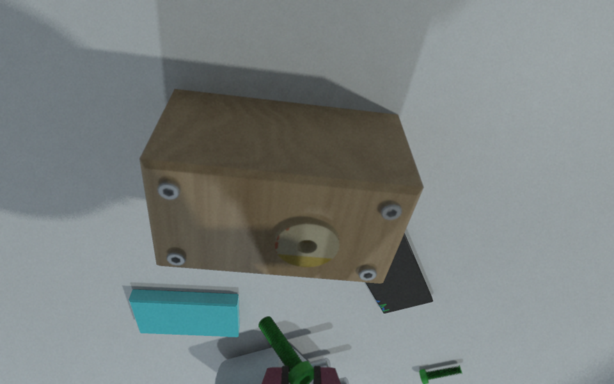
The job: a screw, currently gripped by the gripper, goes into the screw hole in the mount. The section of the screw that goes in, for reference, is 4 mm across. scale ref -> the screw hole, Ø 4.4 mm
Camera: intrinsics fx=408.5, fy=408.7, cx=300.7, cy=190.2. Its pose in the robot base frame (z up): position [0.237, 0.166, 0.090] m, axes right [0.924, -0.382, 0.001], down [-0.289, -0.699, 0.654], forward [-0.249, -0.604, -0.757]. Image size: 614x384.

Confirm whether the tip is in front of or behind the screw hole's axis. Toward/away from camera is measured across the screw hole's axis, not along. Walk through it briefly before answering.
Tip at [264, 321], screw hole at [307, 246]
Gap along the axis ≈ 2.5 mm
Pushed straight in, it lands at [265, 312]
Its miss has a component of 66.8 px away from the viewer
Scale that way ≈ 2.57 px/mm
Offset = 66.8 / 2.57 = 26.0 mm
So: Behind
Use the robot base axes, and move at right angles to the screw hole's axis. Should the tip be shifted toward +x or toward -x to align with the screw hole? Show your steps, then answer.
Move to the right ≈ 9.2 mm, along [0.90, -0.43, 0.00]
Move away from the viewer ≈ -26.0 mm, along [-0.43, -0.90, 0.00]
x: 9.2 × 0.9 + -26.0 × -0.43 = 19.5 mm
So: +x
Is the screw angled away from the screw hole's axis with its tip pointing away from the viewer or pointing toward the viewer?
Away
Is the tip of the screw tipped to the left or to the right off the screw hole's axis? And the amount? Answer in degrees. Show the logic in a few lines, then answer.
Tip at [264, 321]
10 mm back along its center line: [285, 351]
If it were straight, that would be at [261, 360]
The difference has a component of 23.2 px to the right
At about 4.25 px/mm, that's 23.2 / 4.25 = 5.5 mm
Its rear end leans asin(5.5 / 10) = 33° that way, so its tip points to the left
So: 33° left
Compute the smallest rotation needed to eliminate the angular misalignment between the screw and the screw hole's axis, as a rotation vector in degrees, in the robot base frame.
[-10, -32, 0]
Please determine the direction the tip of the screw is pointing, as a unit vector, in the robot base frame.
[-0.53, 0.16, -0.83]
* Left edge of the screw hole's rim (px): [296, 246]
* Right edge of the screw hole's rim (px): [317, 247]
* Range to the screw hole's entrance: 8.9 cm
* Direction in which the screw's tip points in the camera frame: [-0.55, -0.50, 0.67]
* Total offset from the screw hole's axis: 27.6 mm
